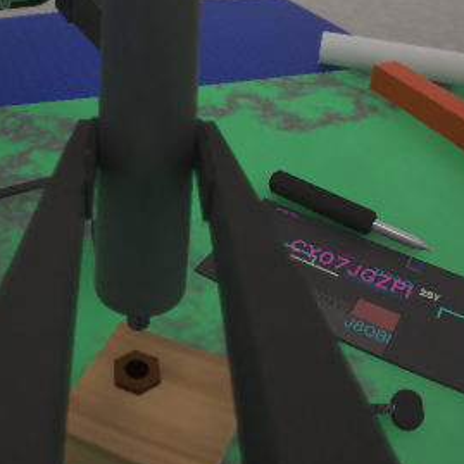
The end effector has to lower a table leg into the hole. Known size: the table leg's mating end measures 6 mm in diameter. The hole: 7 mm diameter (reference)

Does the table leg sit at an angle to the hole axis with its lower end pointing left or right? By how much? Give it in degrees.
0.0°
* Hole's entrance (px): (137, 369)
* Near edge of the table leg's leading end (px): (137, 331)
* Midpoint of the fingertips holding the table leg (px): (145, 135)
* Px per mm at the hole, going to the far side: 2.8
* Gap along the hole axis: 21 mm
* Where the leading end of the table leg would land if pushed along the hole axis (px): (135, 369)
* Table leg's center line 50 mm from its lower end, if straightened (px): (145, 159)
